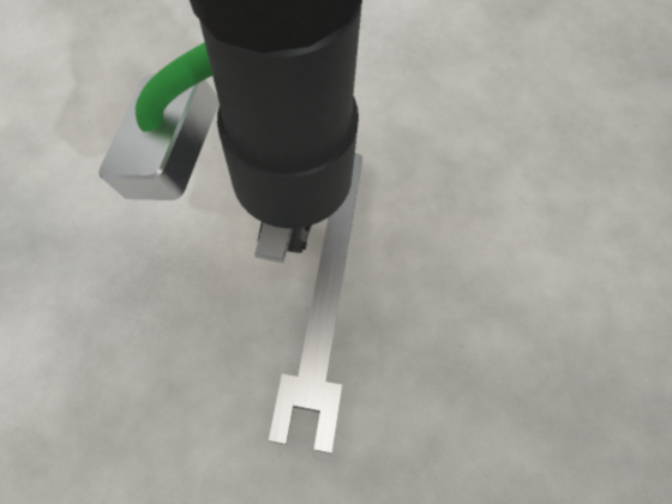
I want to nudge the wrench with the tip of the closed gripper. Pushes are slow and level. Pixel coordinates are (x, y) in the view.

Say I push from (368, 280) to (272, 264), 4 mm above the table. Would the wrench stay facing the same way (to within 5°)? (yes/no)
no
